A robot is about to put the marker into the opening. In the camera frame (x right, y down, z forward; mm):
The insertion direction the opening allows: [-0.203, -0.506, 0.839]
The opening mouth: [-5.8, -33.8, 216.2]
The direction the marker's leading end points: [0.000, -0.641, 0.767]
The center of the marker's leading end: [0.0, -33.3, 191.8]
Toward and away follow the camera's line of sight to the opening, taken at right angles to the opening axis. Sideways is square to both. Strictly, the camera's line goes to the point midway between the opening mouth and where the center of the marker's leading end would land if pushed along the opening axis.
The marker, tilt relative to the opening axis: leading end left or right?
right
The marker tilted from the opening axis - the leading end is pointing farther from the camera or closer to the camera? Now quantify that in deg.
3 deg closer
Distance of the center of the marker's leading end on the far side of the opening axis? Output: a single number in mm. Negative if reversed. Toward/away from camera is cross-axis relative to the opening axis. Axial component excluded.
-10
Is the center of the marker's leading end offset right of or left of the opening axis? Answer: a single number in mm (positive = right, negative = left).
6
